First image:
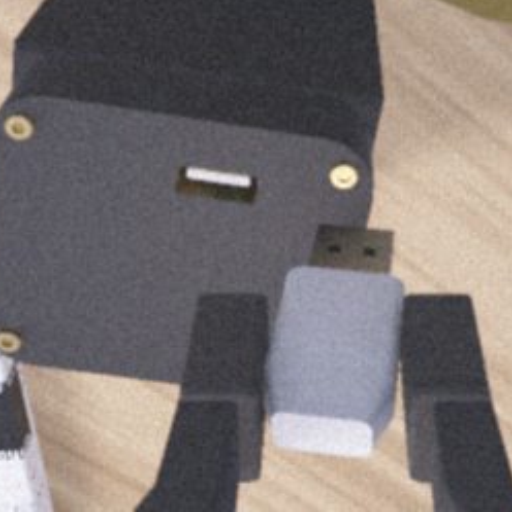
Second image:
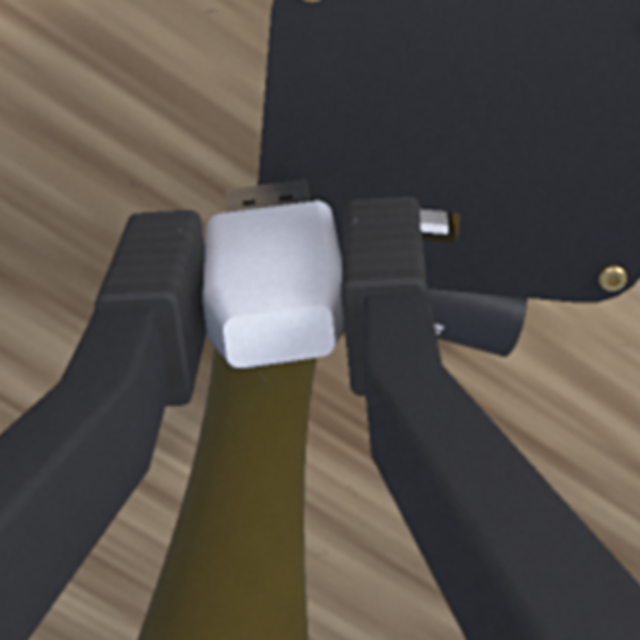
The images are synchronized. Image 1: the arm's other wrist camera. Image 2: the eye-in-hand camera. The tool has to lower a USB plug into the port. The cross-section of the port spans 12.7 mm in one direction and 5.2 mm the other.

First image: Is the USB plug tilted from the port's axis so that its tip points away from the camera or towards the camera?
towards
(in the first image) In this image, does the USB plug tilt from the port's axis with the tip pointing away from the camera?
no
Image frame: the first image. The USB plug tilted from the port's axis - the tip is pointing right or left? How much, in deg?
right, 8°
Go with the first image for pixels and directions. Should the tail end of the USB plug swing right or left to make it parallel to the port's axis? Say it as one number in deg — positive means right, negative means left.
8
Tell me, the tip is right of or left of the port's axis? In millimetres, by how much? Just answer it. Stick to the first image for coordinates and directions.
right, 22.3 mm
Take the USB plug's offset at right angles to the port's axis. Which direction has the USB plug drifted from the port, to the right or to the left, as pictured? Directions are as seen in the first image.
It has drifted to the right.
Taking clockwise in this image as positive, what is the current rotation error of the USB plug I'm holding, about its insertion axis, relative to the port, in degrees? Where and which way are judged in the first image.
-10°
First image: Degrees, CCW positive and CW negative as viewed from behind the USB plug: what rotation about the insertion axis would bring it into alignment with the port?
-10°
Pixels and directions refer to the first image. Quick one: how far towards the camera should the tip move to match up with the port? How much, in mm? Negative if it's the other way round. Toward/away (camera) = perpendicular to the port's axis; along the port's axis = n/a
5.8
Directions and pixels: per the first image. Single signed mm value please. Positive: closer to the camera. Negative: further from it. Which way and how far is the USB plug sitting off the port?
-5.8
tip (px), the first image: (356, 236)
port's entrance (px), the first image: (216, 185)
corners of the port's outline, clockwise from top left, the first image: (178, 165), (259, 177), (255, 205), (174, 193)
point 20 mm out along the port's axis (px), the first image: (200, 267)
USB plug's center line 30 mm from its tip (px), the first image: (328, 392)
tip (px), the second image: (267, 197)
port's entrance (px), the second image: (417, 224)
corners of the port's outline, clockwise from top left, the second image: (376, 205), (461, 213), (456, 243), (373, 235)
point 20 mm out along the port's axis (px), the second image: (423, 306)
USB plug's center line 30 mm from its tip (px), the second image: (277, 306)
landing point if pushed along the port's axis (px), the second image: (269, 188)
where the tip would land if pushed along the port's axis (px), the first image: (356, 226)
